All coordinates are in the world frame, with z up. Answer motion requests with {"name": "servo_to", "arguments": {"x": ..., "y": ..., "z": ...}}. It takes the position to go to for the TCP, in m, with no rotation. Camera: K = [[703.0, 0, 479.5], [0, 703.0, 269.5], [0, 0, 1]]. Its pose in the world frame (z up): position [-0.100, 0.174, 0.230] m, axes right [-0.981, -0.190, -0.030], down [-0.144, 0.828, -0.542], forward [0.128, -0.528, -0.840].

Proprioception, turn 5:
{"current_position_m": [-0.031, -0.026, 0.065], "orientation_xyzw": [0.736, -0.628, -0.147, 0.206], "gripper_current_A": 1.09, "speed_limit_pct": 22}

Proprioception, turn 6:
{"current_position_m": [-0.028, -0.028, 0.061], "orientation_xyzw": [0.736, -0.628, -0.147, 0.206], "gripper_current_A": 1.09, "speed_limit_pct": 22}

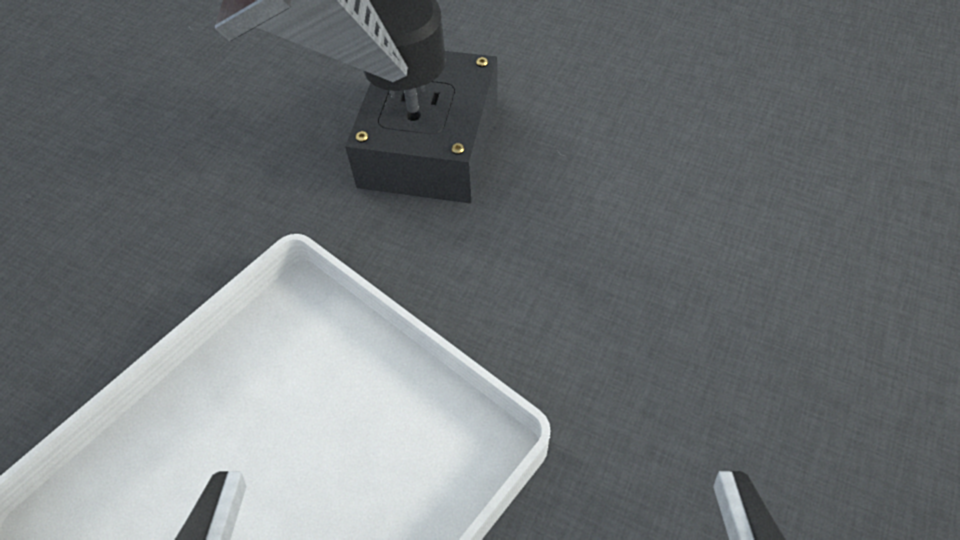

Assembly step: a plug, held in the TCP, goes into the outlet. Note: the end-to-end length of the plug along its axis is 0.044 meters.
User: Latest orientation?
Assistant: [0.736, -0.628, -0.147, 0.206]
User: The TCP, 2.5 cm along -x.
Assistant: {"name": "servo_to", "arguments": {"x": -0.053, "y": -0.028, "z": 0.061}}
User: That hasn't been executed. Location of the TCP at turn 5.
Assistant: [-0.031, -0.026, 0.065]
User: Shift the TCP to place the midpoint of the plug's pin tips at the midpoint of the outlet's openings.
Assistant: {"name": "servo_to", "arguments": {"x": -0.031, "y": -0.028, "z": 0.058}}
